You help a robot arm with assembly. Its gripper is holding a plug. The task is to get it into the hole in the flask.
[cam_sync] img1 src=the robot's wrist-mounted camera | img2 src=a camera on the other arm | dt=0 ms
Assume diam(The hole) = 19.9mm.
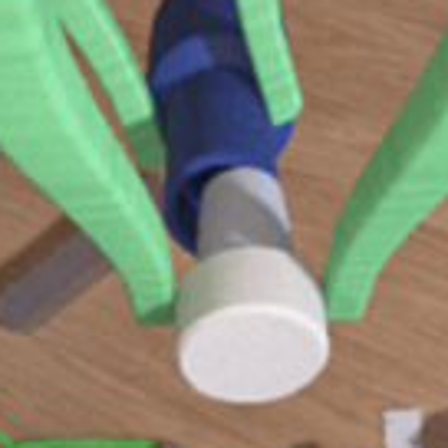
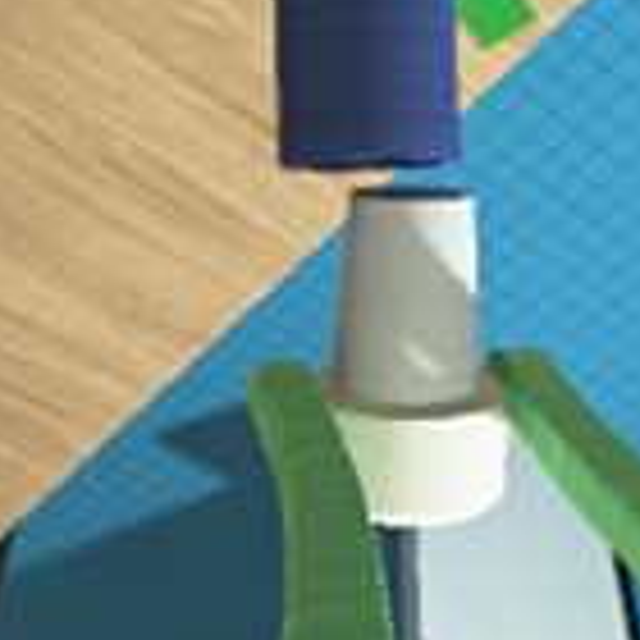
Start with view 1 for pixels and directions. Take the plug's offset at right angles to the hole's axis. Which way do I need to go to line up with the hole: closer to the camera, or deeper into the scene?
Deeper into the scene.
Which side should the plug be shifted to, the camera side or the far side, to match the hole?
The far side, 4.0 mm.
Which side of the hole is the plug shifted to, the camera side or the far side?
The camera side, 4.0 mm.
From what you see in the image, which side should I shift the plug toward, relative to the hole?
The left
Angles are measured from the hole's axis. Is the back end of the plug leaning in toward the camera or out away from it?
away
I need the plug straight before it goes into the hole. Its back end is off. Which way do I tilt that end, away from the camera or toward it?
Toward the camera.
